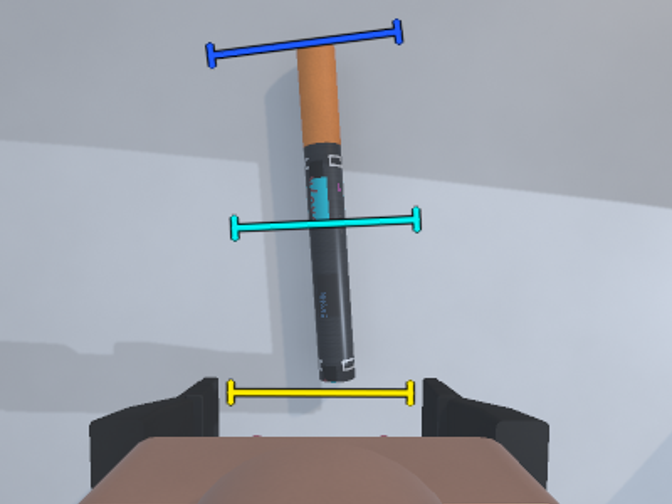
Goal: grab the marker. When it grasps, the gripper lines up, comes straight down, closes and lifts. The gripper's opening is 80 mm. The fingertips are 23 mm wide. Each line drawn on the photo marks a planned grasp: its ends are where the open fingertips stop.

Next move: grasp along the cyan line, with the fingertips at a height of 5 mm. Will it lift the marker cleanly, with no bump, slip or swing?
Yes.
